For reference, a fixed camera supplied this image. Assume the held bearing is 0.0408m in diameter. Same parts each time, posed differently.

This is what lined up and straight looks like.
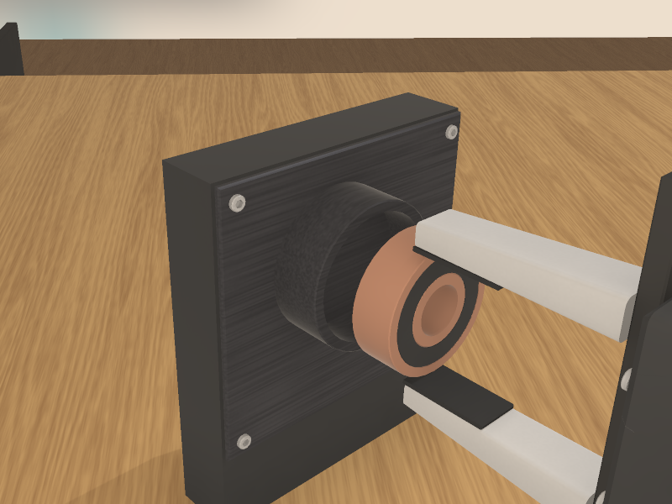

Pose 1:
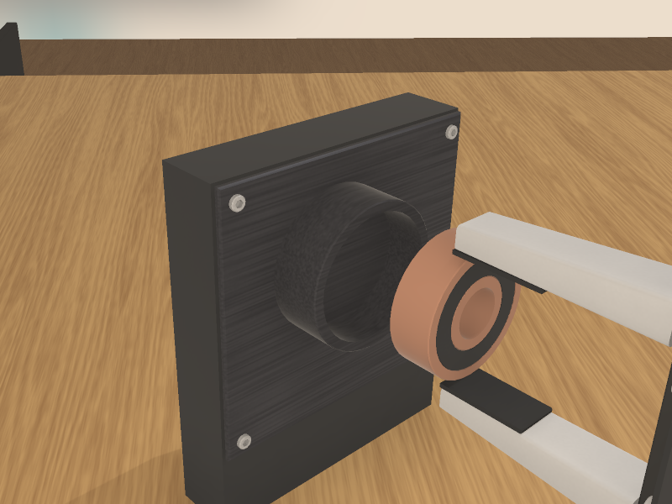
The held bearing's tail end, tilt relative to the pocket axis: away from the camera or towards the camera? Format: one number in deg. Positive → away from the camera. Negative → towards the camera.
0

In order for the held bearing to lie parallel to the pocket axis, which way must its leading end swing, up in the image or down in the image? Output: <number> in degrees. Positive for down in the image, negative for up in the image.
0

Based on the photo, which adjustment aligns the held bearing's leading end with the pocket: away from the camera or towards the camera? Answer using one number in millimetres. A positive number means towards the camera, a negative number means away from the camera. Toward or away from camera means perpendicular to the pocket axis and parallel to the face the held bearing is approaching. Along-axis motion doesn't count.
+5.1

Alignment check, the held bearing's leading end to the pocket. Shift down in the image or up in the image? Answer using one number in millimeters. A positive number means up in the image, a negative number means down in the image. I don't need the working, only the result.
-3.9
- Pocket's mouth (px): (375, 277)

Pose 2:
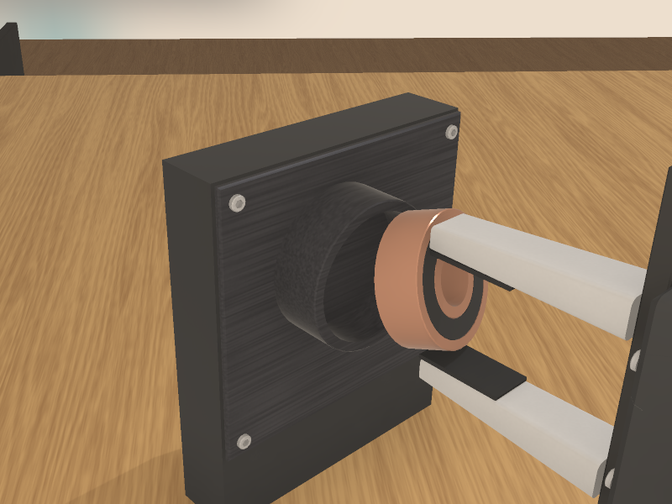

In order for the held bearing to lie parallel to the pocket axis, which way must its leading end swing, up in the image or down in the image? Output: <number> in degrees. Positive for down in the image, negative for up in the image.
-22

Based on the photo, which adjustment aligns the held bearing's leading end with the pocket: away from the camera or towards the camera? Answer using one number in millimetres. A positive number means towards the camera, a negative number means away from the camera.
+7.0

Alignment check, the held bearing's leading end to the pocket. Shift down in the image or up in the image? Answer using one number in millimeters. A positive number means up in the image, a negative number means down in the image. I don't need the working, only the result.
-4.7
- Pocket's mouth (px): (375, 277)

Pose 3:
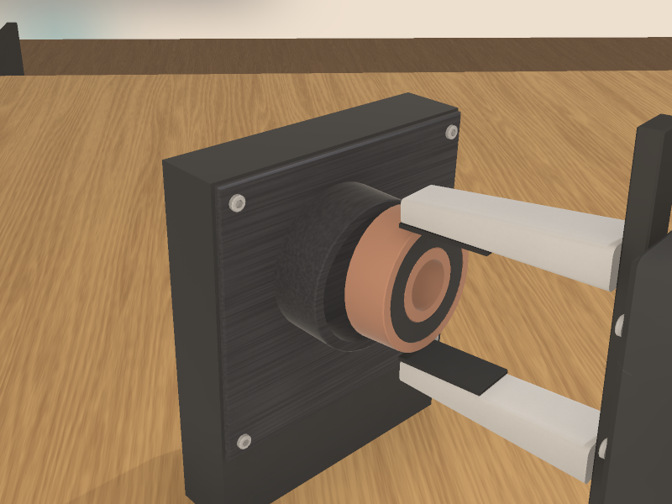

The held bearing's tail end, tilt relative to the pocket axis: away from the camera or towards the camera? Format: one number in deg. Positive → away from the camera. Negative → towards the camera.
+2

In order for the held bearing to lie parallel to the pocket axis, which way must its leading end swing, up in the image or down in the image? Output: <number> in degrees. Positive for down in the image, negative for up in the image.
-5

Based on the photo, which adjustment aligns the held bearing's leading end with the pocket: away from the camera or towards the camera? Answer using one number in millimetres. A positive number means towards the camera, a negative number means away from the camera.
+1.1

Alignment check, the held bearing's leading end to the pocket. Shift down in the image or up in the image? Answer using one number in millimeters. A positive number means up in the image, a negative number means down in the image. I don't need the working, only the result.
-3.7
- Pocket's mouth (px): (375, 277)

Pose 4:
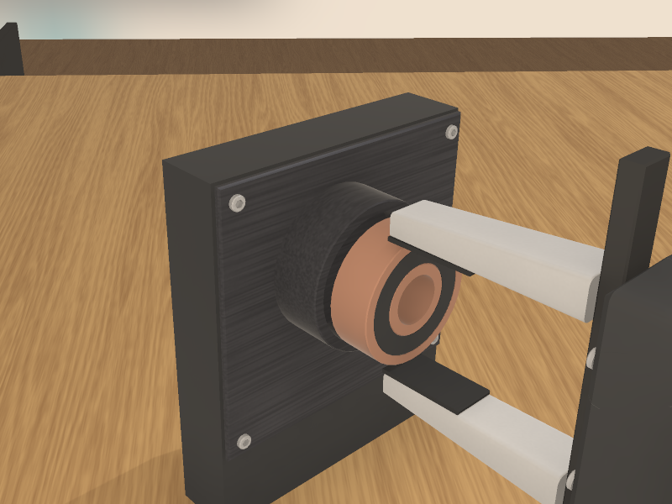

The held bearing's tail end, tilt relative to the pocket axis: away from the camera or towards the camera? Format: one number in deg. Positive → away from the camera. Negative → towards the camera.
0

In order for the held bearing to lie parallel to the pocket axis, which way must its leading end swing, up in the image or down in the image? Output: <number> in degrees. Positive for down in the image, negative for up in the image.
0

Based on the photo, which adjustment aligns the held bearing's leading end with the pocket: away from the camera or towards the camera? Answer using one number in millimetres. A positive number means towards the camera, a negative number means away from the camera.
0.0

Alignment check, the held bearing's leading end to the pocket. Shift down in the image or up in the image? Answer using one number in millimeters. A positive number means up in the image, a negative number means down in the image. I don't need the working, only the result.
+0.3
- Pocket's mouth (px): (375, 277)

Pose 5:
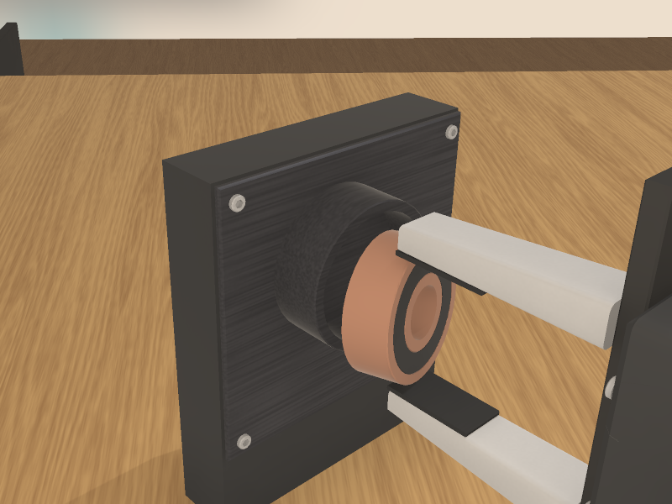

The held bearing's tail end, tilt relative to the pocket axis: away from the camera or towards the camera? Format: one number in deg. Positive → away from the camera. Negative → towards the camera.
+9

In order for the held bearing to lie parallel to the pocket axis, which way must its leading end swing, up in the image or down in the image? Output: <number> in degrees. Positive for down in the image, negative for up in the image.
-12

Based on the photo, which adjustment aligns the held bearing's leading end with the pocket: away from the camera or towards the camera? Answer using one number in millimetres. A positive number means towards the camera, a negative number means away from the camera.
-7.4

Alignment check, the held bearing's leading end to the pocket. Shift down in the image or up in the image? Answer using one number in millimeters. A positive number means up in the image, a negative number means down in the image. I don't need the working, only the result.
+5.3
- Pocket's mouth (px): (375, 277)

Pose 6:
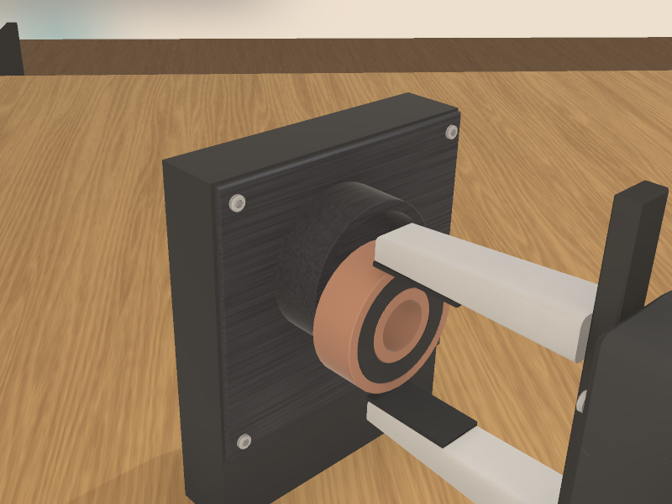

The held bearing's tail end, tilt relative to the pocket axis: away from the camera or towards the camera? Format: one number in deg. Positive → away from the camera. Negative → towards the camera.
0

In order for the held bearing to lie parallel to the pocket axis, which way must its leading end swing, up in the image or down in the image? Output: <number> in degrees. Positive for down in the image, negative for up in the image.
0

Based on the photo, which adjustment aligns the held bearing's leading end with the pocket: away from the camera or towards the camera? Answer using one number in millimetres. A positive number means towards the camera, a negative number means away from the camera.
-8.0

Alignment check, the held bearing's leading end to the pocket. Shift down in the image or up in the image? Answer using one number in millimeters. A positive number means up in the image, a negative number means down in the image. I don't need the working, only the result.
+8.5
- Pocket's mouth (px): (375, 277)

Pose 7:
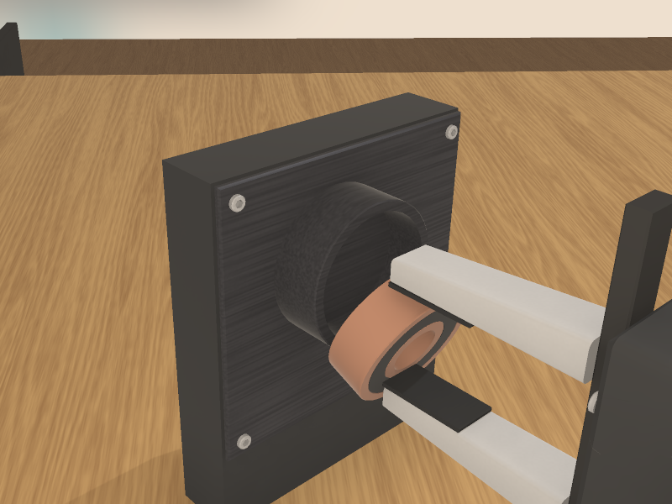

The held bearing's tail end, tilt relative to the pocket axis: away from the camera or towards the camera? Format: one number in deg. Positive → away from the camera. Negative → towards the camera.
+14

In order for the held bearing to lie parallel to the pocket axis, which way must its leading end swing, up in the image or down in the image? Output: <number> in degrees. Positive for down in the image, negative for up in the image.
+17

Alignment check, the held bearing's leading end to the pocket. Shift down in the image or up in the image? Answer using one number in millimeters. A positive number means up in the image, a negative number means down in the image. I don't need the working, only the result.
+9.1
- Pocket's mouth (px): (375, 277)
